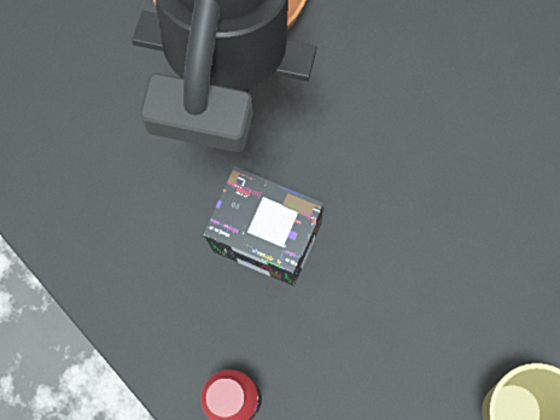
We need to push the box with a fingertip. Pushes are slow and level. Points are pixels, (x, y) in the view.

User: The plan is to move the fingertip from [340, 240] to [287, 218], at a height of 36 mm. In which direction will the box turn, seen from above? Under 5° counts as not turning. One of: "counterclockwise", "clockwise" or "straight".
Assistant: counterclockwise
